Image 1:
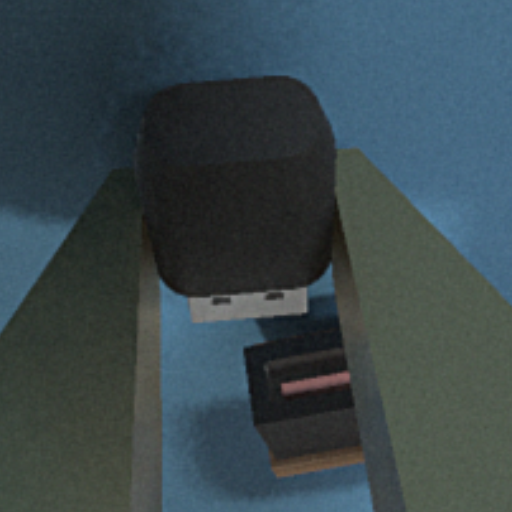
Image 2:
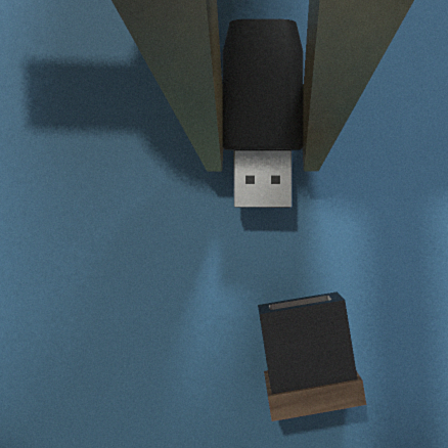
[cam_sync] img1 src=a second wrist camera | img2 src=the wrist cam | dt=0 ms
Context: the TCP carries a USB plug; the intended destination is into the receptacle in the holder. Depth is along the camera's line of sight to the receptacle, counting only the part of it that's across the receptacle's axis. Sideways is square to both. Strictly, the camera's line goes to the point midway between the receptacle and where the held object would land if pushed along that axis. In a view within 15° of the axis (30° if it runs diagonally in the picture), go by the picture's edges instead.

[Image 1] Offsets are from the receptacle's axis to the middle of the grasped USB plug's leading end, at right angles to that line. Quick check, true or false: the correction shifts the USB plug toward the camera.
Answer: True
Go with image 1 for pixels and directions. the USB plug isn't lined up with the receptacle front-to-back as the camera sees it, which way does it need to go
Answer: forward, toward the camera
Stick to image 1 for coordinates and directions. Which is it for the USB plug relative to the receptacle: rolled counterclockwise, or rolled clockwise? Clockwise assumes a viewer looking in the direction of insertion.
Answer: Clockwise
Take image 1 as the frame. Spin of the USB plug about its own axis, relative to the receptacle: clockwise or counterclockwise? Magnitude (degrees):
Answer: Clockwise, 3°
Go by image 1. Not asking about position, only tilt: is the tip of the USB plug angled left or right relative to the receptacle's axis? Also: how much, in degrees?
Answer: Left, 8°
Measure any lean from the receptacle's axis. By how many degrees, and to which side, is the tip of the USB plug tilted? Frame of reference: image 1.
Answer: 8° to the left
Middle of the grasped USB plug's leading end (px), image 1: (247, 298)
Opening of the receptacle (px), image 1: (321, 372)
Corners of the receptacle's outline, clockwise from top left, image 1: (264, 362), (371, 341), (378, 383), (270, 403)
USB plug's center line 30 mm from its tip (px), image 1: (236, 169)
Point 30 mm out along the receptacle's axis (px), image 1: (277, 278)
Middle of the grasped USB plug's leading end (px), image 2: (262, 207)
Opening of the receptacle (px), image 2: (299, 302)
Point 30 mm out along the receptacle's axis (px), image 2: (277, 158)
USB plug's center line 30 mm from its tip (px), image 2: (262, 64)
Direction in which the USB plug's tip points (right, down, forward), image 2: [0.00, 1.00, -0.03]
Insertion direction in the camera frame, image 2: [0.15, 0.99, -0.03]
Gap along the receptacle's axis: 20.3 mm
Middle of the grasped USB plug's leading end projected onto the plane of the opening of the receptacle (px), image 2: (277, 303)
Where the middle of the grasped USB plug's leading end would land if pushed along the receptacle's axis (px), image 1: (280, 360)
